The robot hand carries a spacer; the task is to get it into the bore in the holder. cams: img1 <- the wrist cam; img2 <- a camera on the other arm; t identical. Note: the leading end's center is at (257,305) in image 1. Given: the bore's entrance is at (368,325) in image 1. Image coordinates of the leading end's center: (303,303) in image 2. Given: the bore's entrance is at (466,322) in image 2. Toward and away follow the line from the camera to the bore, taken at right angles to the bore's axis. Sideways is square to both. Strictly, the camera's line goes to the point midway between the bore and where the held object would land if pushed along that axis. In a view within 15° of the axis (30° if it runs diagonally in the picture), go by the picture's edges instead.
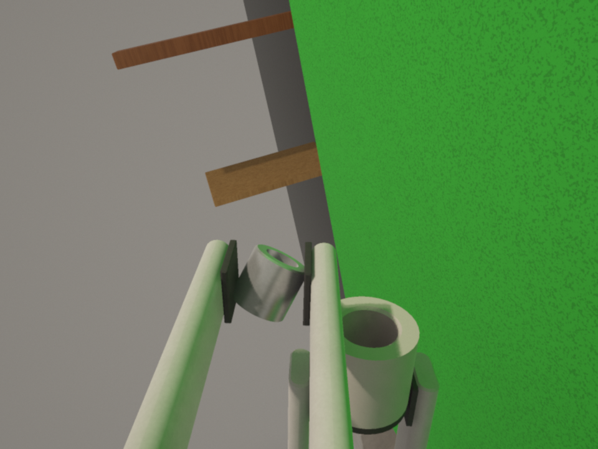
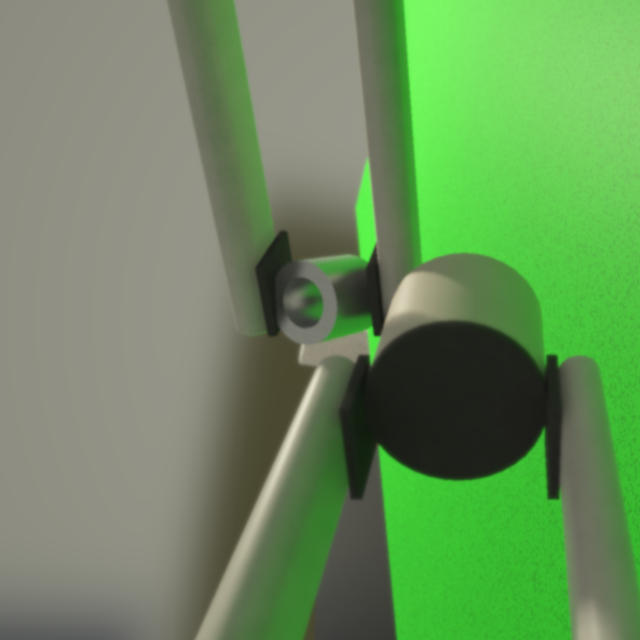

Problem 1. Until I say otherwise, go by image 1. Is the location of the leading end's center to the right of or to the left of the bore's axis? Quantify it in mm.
left, 34.0 mm
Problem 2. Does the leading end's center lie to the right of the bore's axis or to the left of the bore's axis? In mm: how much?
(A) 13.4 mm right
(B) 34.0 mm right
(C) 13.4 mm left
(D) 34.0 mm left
D
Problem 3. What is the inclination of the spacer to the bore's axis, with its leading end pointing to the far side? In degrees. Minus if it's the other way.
-19
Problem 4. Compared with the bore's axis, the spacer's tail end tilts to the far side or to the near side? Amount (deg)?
far side, 19°
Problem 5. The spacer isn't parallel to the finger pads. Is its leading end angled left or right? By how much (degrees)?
left, 26°
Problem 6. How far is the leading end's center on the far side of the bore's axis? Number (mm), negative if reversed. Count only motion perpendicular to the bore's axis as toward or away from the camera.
-1.9
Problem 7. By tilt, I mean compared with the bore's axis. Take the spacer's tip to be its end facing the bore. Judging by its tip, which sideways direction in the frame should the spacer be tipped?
Right
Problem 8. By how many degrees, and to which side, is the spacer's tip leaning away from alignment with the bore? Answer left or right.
25 degrees, left
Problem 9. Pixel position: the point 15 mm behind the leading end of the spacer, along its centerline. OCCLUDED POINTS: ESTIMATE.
(280,262)
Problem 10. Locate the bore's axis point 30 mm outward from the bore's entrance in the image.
(378,239)
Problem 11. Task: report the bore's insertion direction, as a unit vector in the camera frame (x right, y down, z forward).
[-0.02, 0.90, 0.44]
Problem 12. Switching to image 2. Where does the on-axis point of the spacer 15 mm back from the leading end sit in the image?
(349,294)
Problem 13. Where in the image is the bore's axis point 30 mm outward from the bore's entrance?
(474,262)
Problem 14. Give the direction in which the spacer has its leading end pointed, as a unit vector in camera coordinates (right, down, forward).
[-0.44, 0.14, -0.89]
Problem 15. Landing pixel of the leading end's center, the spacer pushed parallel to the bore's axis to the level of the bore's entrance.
(294,318)
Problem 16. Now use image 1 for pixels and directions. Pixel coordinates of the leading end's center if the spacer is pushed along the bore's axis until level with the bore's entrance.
(258,323)
